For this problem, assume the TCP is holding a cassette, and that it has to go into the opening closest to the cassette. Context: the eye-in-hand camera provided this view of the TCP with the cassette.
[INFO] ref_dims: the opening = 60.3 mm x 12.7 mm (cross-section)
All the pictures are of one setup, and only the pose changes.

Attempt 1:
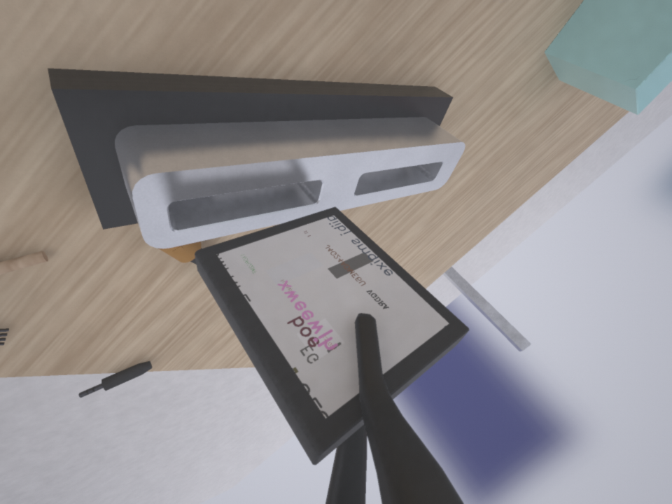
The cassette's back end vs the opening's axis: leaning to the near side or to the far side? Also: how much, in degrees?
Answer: 0 deg
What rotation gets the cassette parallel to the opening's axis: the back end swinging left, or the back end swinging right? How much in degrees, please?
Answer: 5 deg left
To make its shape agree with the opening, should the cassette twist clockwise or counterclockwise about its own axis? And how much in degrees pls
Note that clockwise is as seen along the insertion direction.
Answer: 2 deg clockwise
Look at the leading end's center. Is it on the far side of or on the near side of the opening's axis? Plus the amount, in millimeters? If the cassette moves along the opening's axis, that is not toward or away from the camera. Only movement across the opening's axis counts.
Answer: 5.1 mm to the far side
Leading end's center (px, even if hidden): [274, 235]
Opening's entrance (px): [255, 203]
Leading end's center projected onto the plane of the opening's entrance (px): [259, 212]

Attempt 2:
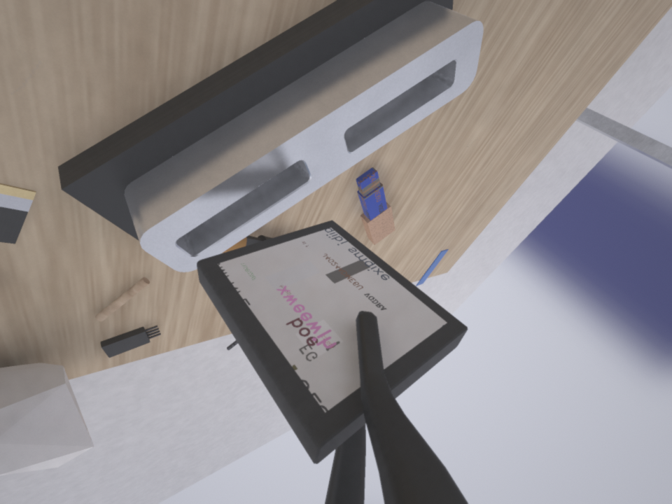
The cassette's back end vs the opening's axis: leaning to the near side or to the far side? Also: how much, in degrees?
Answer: 6 deg to the near side
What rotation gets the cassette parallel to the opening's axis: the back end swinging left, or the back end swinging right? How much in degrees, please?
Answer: 8 deg left
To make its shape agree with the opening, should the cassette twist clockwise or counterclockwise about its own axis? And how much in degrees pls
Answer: 31 deg counterclockwise
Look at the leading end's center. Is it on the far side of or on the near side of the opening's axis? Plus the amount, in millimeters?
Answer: 3.9 mm to the far side
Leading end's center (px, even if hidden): [273, 247]
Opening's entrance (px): [247, 209]
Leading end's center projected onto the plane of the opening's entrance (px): [252, 214]

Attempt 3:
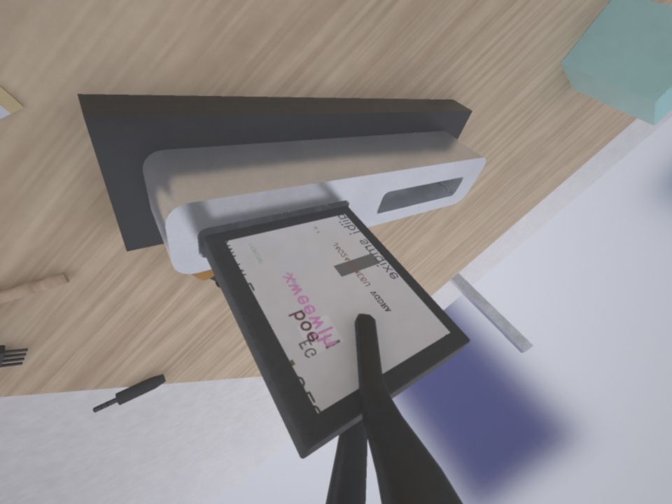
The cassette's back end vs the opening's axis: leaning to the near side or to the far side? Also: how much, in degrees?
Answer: 0 deg
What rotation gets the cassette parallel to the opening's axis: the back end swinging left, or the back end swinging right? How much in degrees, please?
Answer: 0 deg
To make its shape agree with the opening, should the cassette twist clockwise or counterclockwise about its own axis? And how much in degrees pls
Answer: 0 deg
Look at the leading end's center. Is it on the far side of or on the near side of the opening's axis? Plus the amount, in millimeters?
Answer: 0.0 mm
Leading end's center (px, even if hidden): [283, 228]
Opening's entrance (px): [282, 226]
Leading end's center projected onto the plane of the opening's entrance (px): [282, 226]

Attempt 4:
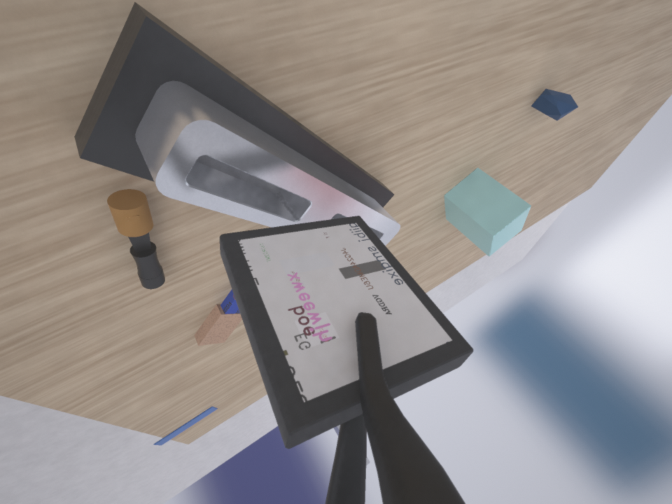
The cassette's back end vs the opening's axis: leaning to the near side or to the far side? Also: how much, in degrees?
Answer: 8 deg to the near side
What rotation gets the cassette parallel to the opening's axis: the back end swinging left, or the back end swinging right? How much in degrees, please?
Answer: 4 deg right
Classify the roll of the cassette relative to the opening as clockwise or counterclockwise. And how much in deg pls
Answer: 32 deg counterclockwise
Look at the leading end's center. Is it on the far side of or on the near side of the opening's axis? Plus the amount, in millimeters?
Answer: 4.8 mm to the far side
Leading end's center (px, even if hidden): [296, 233]
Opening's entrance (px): [259, 194]
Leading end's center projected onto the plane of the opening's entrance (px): [269, 197]

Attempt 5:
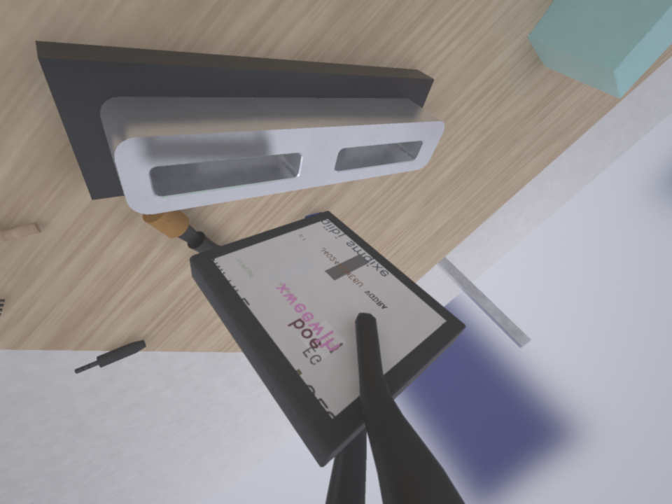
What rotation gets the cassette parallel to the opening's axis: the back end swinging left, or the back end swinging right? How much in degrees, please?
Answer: 8 deg left
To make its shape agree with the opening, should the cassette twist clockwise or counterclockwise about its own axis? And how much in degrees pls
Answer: 0 deg
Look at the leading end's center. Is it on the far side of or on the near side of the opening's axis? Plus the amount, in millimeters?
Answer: 8.2 mm to the far side
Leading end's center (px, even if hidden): [268, 240]
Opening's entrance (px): [235, 173]
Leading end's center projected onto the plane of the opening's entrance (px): [237, 191]

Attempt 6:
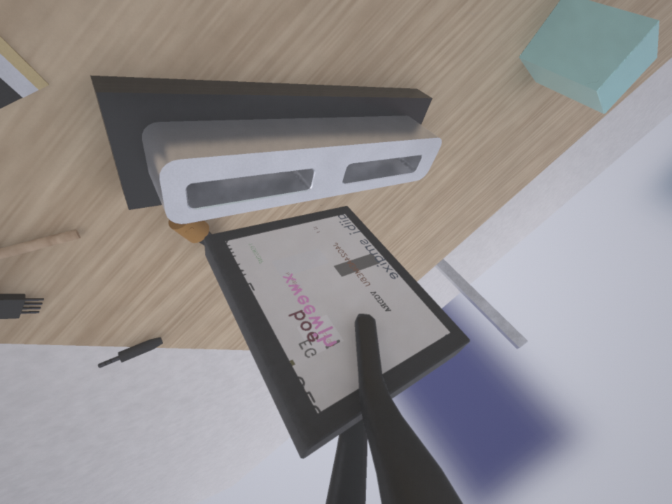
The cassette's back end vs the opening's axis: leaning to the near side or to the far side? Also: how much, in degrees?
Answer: 0 deg
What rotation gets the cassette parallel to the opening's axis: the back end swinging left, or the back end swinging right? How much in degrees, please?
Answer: 0 deg
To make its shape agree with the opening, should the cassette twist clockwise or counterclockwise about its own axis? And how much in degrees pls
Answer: 0 deg
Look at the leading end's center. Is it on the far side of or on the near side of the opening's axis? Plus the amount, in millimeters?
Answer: 8.8 mm to the near side
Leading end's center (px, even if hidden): [283, 228]
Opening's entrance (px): [257, 187]
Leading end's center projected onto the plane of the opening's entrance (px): [246, 175]

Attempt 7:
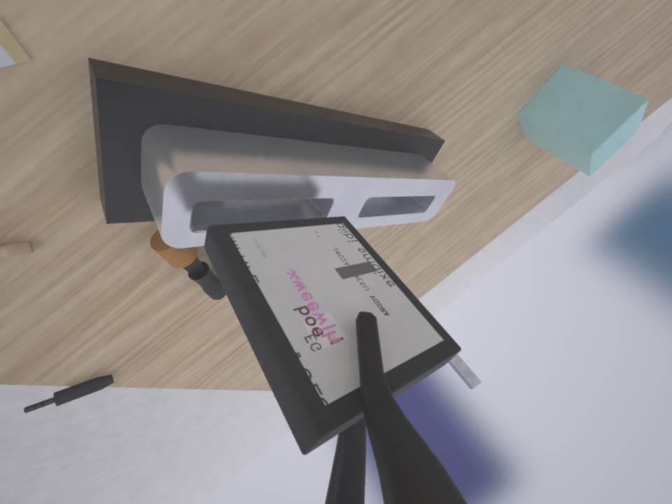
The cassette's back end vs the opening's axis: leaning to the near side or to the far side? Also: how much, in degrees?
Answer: 0 deg
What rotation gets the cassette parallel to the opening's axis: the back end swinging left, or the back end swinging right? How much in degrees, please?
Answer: 0 deg
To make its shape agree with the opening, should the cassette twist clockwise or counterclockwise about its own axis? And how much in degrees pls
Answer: 0 deg
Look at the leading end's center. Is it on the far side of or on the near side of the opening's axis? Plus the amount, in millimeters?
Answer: 0.2 mm to the far side
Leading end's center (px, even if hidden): [283, 230]
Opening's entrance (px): [272, 213]
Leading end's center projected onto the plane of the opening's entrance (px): [272, 214]

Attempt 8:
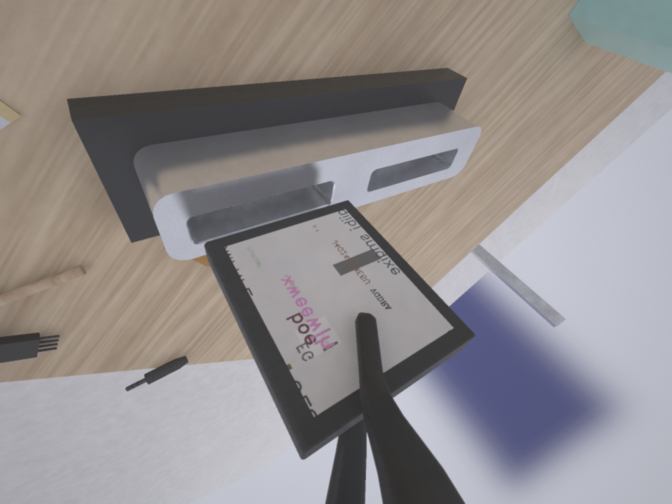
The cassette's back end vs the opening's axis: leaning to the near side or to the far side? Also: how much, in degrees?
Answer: 0 deg
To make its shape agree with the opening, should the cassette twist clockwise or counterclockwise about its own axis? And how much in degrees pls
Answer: 0 deg
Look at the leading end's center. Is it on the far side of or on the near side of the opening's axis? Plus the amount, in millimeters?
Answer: 0.3 mm to the far side
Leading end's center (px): [284, 228]
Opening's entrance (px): [269, 210]
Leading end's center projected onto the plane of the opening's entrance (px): [271, 210]
